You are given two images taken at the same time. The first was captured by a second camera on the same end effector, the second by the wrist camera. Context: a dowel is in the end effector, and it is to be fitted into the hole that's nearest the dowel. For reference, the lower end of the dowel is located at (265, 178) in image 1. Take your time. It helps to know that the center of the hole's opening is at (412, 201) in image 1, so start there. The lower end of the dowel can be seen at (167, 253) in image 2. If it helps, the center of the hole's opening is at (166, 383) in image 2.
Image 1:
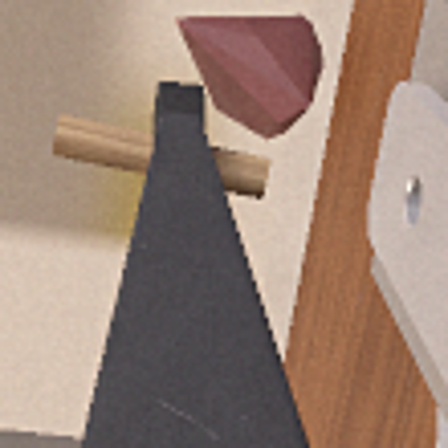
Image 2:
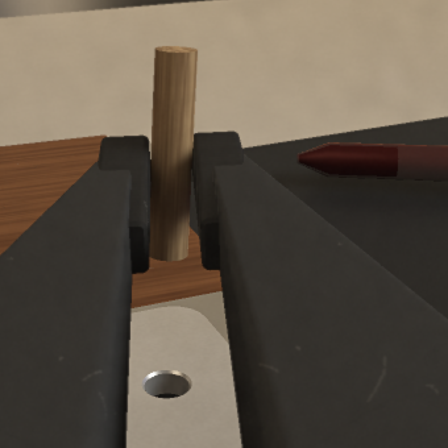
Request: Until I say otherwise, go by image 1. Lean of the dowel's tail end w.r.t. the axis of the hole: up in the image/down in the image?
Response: up
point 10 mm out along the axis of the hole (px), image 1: (350, 194)
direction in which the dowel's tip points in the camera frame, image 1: [0.98, 0.21, 0.02]
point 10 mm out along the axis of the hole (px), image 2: (166, 331)
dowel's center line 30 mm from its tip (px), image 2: (175, 71)
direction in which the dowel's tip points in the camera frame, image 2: [-0.04, 0.98, 0.22]
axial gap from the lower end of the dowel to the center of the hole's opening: 23.7 mm
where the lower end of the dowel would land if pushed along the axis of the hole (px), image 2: (168, 381)
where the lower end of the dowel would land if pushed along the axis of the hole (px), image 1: (412, 197)
